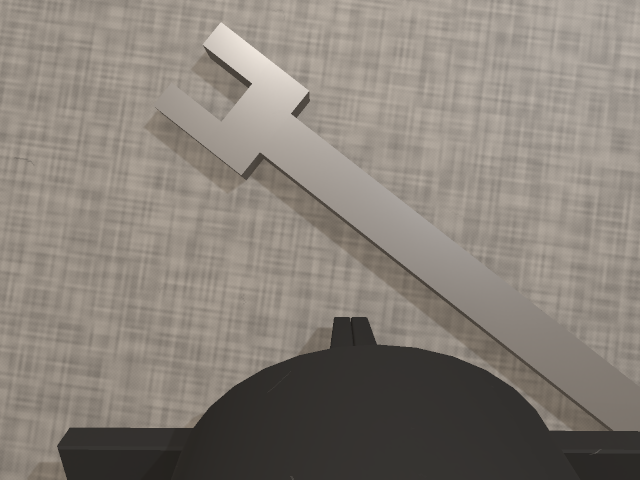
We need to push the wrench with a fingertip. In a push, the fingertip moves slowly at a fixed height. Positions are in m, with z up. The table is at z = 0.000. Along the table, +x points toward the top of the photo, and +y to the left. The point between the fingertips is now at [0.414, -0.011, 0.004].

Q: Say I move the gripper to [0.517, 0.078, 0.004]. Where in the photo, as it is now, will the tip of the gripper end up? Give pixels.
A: [90, 40]

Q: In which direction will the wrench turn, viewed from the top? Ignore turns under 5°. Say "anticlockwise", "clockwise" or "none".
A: none
